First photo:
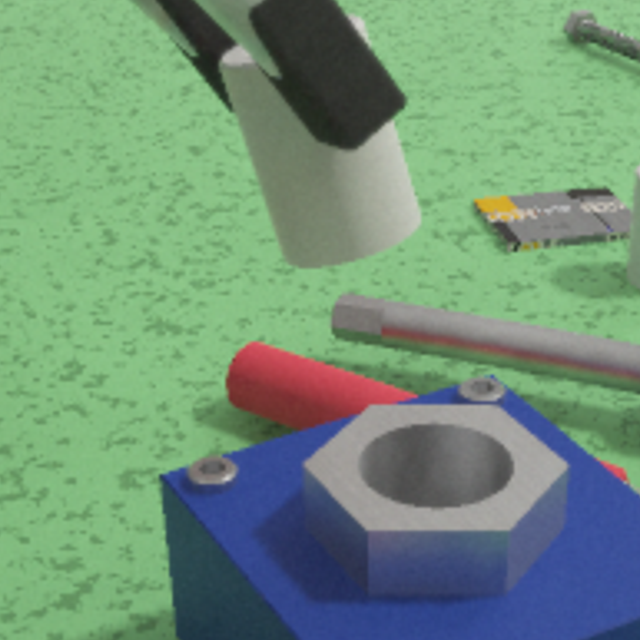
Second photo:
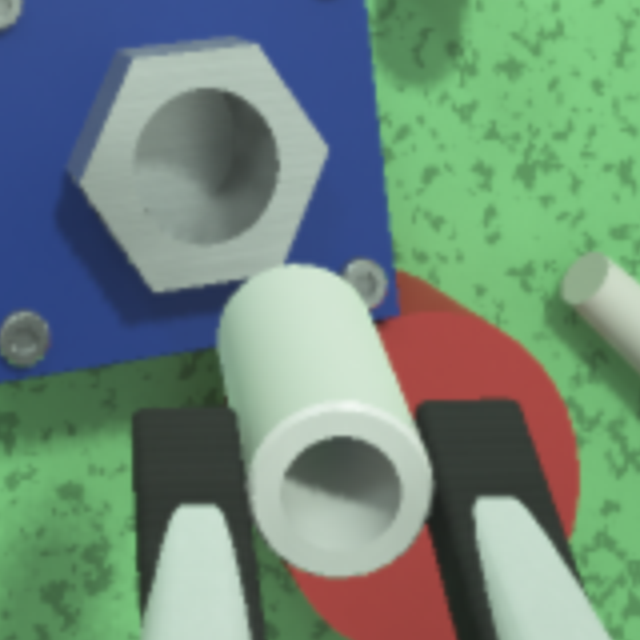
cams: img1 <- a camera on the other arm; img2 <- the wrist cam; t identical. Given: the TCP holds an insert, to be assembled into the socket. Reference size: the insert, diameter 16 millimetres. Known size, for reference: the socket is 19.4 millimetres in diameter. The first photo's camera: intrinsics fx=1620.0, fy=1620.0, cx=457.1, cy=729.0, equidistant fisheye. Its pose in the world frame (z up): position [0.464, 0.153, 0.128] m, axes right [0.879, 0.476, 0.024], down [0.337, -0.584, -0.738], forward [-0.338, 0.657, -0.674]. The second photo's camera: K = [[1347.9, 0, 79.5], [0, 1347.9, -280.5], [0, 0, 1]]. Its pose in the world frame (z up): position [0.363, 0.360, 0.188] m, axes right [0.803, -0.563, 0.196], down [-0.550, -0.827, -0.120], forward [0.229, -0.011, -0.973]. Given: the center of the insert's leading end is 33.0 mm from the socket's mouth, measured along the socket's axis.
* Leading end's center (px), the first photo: (352, 236)
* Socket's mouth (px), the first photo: (436, 464)
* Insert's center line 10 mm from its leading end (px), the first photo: (326, 155)
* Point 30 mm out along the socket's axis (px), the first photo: (440, 245)
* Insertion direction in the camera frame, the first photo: [-0.02, 0.74, 0.67]
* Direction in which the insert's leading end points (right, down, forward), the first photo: [0.25, 0.76, 0.60]
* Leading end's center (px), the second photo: (295, 339)
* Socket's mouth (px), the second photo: (206, 166)
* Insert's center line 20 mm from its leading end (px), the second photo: (332, 464)
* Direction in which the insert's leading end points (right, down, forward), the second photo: [0.00, -0.09, 1.00]
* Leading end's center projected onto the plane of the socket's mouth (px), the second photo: (203, 253)
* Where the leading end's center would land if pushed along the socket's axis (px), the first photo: (355, 482)

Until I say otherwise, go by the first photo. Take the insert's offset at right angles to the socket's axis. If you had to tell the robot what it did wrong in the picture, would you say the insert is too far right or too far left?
I'd say it's too far left.

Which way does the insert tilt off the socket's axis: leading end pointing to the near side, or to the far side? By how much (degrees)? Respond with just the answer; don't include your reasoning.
Near side, 5°

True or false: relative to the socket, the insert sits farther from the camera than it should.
False
